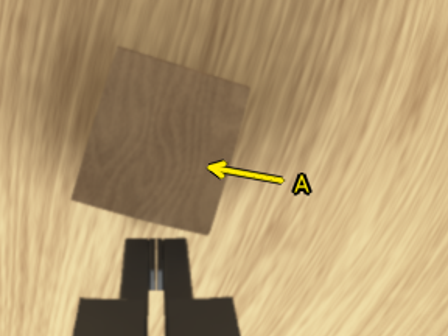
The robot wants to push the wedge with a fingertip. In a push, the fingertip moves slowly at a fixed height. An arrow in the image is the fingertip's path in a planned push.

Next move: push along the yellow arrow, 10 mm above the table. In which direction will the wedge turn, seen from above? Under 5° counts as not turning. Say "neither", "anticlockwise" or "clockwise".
neither

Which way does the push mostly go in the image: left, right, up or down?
left
